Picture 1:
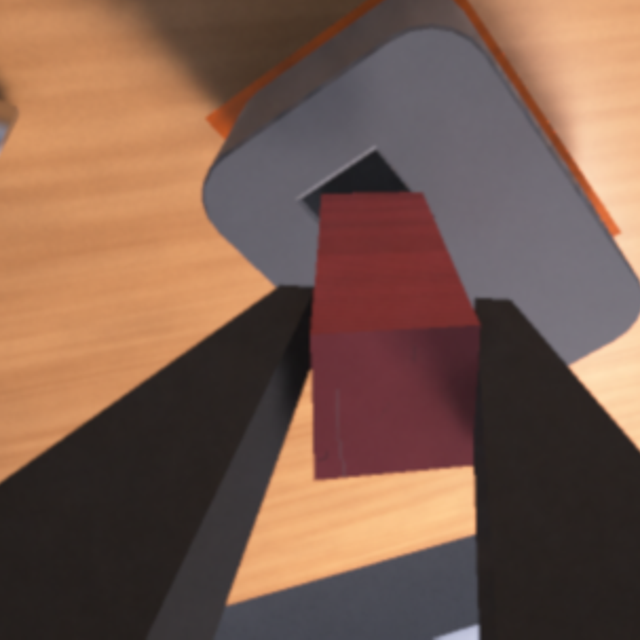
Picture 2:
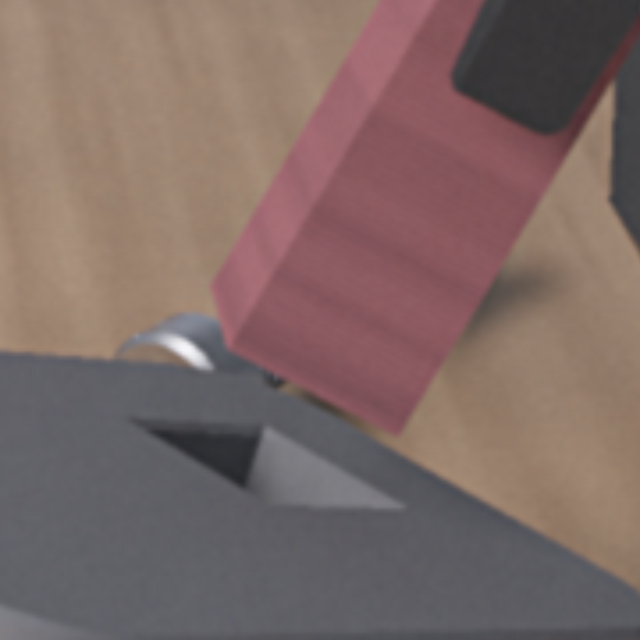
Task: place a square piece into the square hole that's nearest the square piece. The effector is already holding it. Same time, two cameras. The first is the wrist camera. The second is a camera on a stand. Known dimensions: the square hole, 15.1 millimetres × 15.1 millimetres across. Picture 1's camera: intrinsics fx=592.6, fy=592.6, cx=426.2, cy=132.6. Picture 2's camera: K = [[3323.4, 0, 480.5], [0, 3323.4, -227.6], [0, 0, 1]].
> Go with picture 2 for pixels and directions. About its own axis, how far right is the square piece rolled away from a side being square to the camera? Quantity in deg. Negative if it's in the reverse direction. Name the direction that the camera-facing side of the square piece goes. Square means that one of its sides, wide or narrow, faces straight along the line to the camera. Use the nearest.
16

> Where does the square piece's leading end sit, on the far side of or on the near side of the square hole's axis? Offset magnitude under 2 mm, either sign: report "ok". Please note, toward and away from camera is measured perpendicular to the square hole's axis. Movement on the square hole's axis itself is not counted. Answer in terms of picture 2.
ok

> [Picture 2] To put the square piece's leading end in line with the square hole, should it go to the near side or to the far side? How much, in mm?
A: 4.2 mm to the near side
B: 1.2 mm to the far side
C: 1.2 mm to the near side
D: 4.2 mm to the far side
B

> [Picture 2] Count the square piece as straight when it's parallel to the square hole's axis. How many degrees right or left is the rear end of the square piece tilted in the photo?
12° right.
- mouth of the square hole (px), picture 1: [366, 208]
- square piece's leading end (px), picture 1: [372, 240]
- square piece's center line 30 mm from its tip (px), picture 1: [389, 358]
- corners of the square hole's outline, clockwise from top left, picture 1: [300, 200], [375, 150], [430, 216], [357, 261]
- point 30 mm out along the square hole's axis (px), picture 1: [359, 342]
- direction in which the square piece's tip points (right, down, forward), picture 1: [-0.15, -0.23, 0.96]
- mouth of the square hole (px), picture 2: [266, 463]
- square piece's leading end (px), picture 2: [302, 360]
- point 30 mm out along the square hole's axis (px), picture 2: [392, 97]
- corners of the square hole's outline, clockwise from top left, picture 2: [134, 421], [265, 428], [397, 505], [268, 501]
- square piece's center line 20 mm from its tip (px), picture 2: [434, 138]
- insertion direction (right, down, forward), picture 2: [-0.32, 0.95, 0.03]
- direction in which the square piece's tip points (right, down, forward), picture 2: [-0.51, 0.86, 0.05]
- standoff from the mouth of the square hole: 8.7 mm
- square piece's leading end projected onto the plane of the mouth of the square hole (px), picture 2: [265, 467]
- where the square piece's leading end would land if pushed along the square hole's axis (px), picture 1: [373, 209]

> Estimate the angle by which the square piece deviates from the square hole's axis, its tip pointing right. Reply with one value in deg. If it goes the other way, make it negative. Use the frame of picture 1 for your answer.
-4

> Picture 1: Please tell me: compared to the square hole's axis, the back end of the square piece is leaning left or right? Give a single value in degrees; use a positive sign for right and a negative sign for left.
4

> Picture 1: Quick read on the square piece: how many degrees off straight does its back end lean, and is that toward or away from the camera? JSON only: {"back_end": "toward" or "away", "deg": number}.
{"back_end": "toward", "deg": 11}

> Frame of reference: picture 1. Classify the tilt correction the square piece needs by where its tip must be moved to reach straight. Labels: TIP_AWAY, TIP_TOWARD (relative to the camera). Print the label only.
TIP_TOWARD
